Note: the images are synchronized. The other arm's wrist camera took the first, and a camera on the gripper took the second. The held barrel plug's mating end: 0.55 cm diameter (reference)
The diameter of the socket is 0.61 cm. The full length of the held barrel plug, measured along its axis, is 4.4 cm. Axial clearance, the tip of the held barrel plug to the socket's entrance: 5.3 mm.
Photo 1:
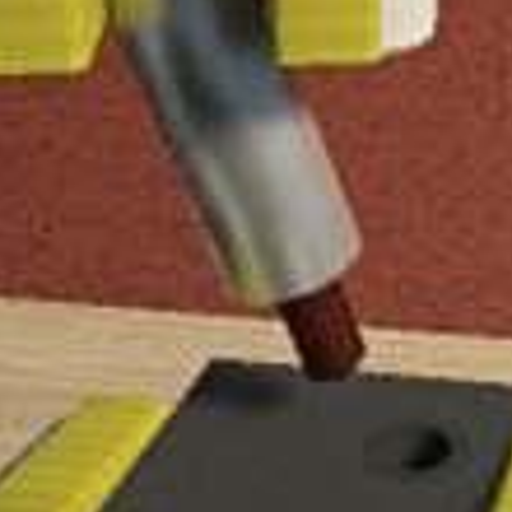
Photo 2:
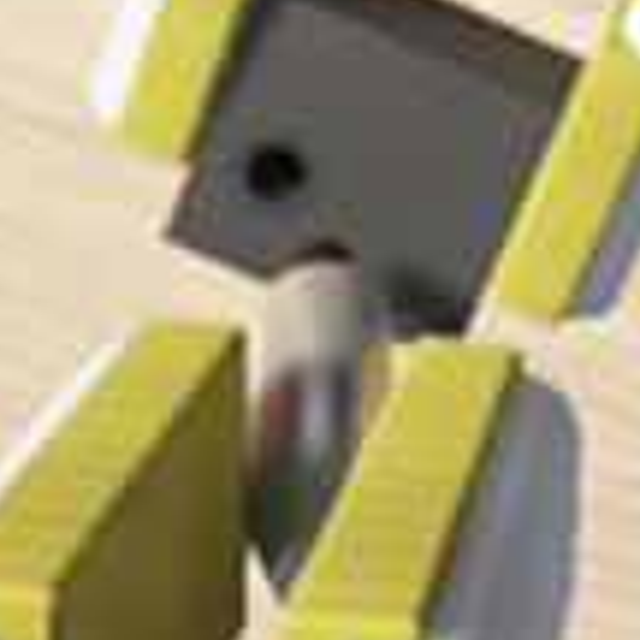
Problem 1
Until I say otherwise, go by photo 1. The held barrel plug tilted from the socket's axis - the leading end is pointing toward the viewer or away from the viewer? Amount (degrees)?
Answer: 0°
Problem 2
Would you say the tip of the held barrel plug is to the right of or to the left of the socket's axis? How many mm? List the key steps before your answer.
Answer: Leading end at (339, 368), socket at (416, 449)
Gap along the axis ≈ 5.3 mm
Pushed straight in, it lands at (340, 419)
Its miss has a component of 76.6 px to the left
Scale that way ≈ 11.75 px/mm
Offset = 76.6 / 11.75 = 6.5 mm
Final answer: Left, 6.5 mm
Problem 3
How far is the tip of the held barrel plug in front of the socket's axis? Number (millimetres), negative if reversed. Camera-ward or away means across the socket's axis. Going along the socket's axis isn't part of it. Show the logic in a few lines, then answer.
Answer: Photo 1: leading end at (339, 368), socket at (416, 449)
Photo 2: leading end at (322, 261), socket at (276, 174)
Let g be the gap along the axis, d the offset away from photo 1's camera, and s the offset to the right in photo 1
s ≈ -6.5 mm
In photo 1 it looks 7.3 mm out along the axis: 0.81 g + 0.59 d + 0.02 s = 7.3
In photo 2 it looks 8.3 mm across the axis (right is positive): 0.53 d - 0.85 s = 8.3
Solving: g = 5.4 mm, d = 5.2 mm
Final answer: -5.2
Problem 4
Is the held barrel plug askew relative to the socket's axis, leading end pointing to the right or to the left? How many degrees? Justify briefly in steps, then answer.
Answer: Leading end at (339, 368)
30 mm back along its center line: (212, 64)
If it were straight, that would be at (333, 45)
The difference has a component of 121.4 px to the left
At about 13.22 px/mm, that's 121.4 / 13.22 = 9.2 mm
Its tail end leans asin(9.2 / 30) = 18° that way, so its leading end points to the right
Final answer: Right, 18°
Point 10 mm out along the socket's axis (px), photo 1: (417, 349)
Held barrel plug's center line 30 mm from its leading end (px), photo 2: (325, 454)
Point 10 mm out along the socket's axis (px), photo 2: (238, 220)
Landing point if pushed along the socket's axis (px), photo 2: (339, 236)
